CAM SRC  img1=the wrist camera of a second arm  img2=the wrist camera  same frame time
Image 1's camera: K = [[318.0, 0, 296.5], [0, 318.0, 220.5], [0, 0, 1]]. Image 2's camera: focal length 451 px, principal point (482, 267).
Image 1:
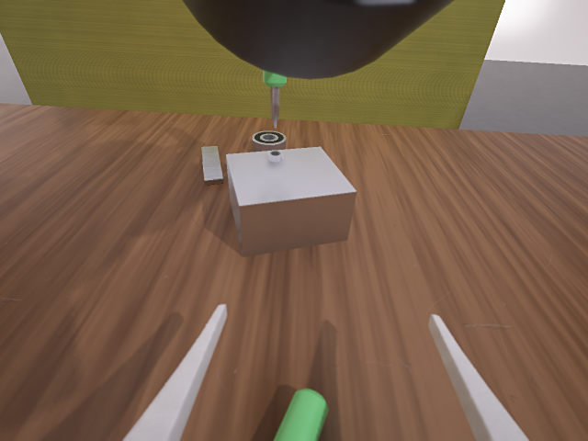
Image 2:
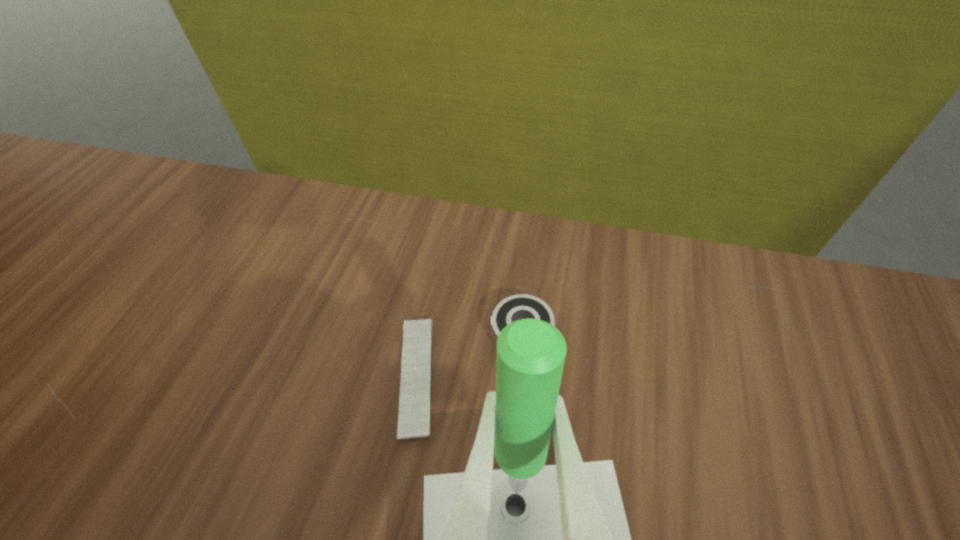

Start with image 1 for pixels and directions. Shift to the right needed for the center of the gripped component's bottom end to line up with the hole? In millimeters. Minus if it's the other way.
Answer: 0.1
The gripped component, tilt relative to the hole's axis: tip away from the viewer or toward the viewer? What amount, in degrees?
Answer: 9° toward
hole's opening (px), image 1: (275, 153)
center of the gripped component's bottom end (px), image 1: (275, 128)
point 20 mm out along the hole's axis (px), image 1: (275, 123)
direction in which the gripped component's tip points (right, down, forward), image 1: [-0.03, 0.88, 0.48]
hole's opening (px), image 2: (515, 505)
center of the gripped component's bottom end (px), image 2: (516, 493)
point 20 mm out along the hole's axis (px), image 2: (517, 490)
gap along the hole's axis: 16.9 mm
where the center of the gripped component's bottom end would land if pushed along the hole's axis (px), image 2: (515, 505)
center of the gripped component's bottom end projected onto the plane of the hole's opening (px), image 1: (275, 153)
